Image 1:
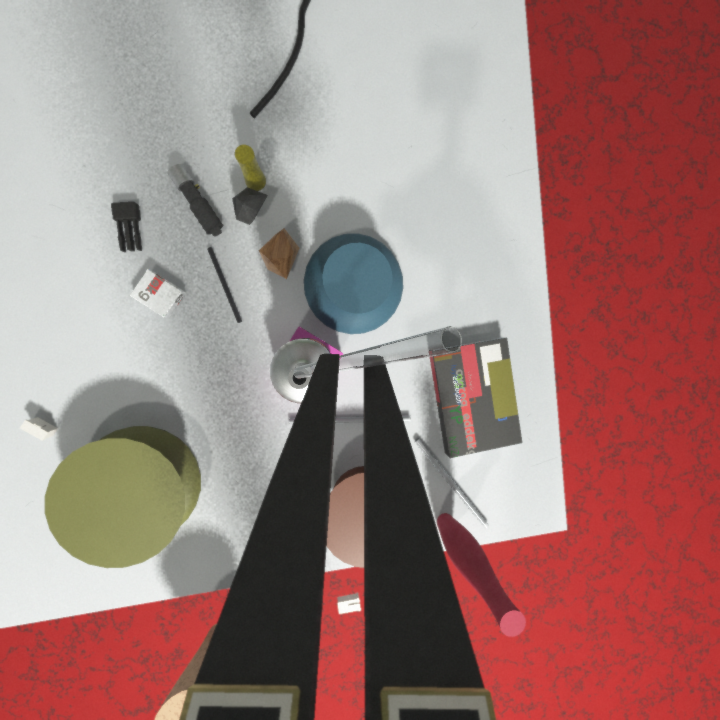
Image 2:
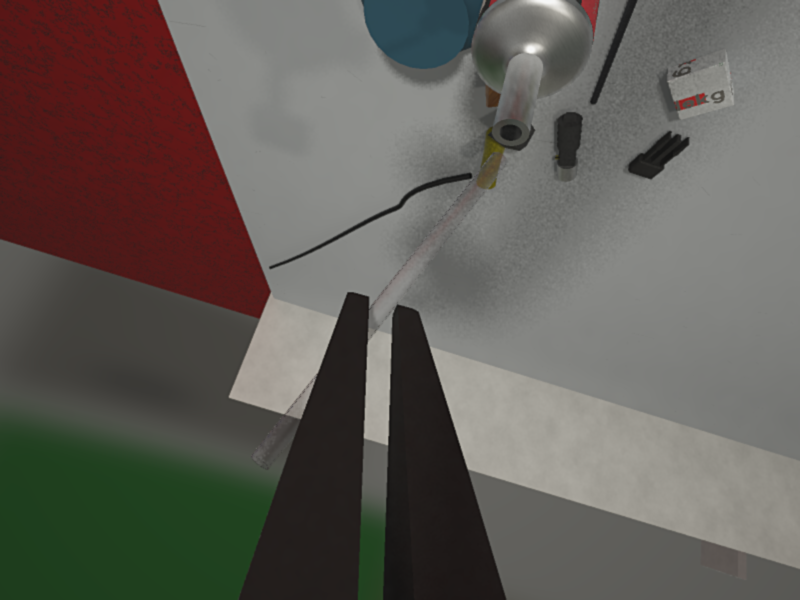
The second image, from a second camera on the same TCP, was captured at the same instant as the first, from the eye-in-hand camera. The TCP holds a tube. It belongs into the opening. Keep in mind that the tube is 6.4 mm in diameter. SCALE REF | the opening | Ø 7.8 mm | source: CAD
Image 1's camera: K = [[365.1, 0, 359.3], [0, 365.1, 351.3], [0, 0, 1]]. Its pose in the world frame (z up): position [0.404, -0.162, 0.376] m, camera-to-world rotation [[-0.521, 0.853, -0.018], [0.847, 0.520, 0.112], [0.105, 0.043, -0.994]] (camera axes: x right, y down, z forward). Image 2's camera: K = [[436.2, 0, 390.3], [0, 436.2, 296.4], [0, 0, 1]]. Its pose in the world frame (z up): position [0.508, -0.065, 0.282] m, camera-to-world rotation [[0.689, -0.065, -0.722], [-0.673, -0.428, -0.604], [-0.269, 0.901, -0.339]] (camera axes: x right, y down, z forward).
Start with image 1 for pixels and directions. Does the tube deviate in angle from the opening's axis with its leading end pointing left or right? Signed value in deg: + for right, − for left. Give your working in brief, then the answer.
Leading end at x=299, y=372
50 mm back along its center line: x=333, y=365
If it were straight, that would be at x=291, y=384
The difference has a component of 41.6 px right
At about 2.44 px/mm, that's 41.6 / 2.44 = 17.0 mm
Its back end leans asin(17.0 / 50) = 20° that way, so its leading end points left
So: -20
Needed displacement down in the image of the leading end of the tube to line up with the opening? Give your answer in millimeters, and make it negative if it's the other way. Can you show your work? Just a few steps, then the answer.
Leading end at x=299, y=372, opening at x=299, y=378
Gap along the axis ≈ 8.8 mm
Pushed straight in, it lands at x=300, y=371
Its miss has a component of 7.0 px up in the image
Scale that way ≈ 1.76 px/mm
Offset = 7.0 / 1.76 = 4.0 mm
So: 4.0
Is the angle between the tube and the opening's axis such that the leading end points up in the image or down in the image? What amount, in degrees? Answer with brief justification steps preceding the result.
Leading end at x=299, y=372
50 mm back along its center line: x=333, y=365
If it were straight, that would be at x=291, y=384
The difference has a component of 18.3 px up in the image
At about 2.41 px/mm, that's 18.3 / 2.41 = 7.6 mm
Its back end leans asin(7.6 / 50) = 9° that way, so its leading end points down in the image
So: down, 9°
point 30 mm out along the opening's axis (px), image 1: x=295, y=385
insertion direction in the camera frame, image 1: [-0.10, -0.04, 0.99]
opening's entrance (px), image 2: x=510, y=132
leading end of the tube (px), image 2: x=499, y=159
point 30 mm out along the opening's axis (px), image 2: x=494, y=204
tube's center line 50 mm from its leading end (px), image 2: x=414, y=266
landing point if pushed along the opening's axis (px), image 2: x=504, y=139
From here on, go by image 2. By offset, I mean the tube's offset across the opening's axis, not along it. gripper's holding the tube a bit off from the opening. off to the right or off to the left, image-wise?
to the left
